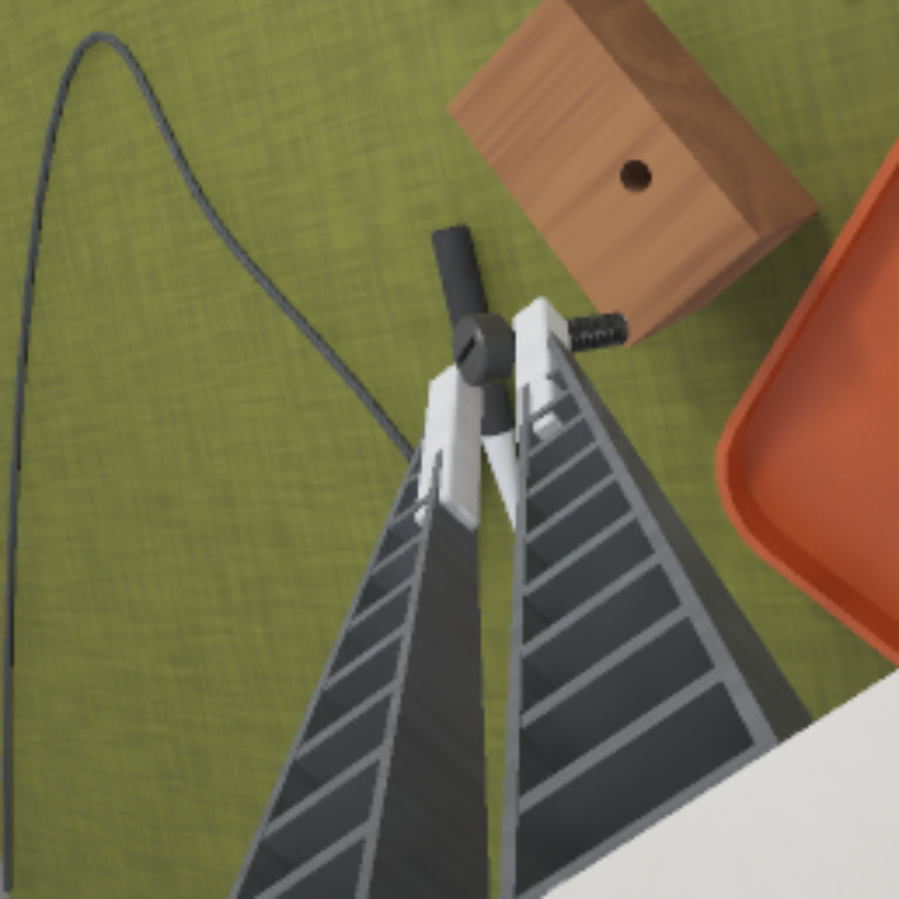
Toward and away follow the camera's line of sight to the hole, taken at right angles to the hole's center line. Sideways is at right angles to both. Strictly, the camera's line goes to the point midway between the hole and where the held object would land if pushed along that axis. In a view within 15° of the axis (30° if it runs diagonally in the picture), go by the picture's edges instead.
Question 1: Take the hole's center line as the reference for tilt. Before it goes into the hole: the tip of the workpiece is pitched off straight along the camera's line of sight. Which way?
Toward the lens
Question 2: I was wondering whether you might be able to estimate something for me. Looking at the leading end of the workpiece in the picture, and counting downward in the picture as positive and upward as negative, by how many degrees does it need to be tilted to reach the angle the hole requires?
-11°
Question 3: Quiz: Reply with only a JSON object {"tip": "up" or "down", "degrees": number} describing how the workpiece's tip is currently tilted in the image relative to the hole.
{"tip": "down", "degrees": 11}
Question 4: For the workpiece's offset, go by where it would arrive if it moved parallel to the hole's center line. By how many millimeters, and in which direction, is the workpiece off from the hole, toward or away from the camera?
3.4 mm toward the camera
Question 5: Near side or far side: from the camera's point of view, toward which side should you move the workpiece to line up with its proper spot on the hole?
Far side
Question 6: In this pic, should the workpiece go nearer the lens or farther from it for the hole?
Farther
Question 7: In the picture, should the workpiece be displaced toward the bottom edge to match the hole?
No
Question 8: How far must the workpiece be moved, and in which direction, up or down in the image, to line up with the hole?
25.7 mm up
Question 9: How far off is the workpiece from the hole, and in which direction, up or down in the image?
25.7 mm down
